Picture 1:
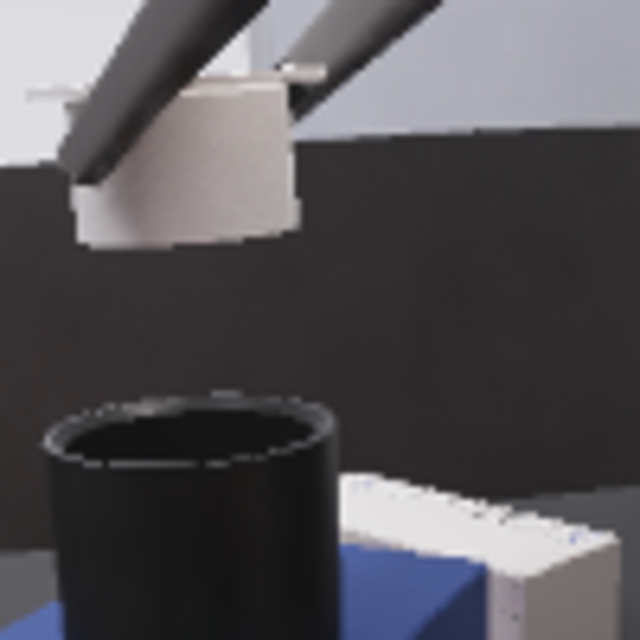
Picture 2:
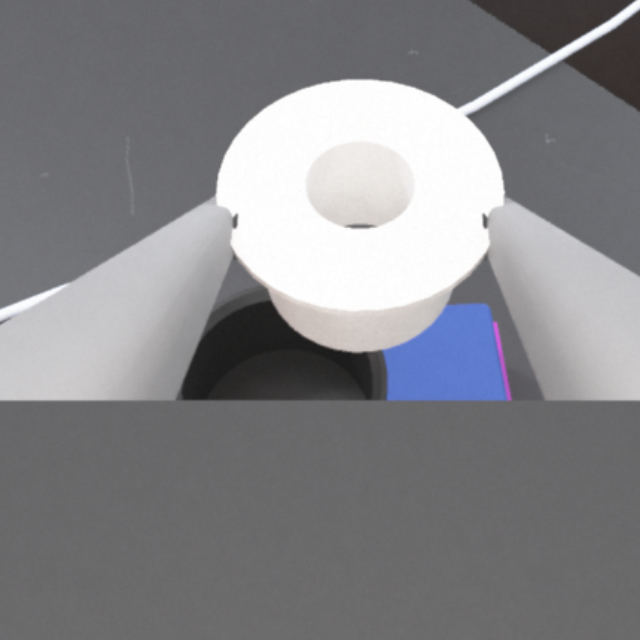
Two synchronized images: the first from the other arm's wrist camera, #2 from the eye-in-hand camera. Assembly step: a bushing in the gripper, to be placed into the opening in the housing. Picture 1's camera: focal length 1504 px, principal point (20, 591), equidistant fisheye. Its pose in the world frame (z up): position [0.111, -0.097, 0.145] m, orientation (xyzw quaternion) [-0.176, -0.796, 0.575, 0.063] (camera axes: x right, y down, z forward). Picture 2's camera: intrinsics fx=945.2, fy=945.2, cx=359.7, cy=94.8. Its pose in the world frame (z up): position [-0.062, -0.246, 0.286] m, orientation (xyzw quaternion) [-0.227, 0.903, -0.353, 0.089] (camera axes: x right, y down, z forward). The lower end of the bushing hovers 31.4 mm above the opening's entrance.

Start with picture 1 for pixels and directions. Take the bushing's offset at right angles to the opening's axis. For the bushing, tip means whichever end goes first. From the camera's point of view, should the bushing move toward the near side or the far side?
Toward the near side.
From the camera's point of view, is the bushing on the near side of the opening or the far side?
The far side.
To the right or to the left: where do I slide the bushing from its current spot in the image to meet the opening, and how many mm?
To the left, 2.5 mm
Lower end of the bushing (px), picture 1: (188, 231)
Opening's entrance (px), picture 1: (189, 427)
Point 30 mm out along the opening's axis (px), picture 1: (175, 254)
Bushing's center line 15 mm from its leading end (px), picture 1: (181, 148)
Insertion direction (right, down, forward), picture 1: [0.10, 0.94, 0.33]
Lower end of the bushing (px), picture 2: (360, 264)
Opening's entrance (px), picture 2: (277, 379)
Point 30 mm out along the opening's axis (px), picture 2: (267, 312)
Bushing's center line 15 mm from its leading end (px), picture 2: (360, 223)
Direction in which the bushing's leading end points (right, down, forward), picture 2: [0.00, 0.68, 0.74]
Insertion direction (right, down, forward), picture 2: [0.00, 0.68, 0.74]
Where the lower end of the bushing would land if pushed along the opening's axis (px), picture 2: (360, 338)
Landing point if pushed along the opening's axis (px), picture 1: (201, 399)
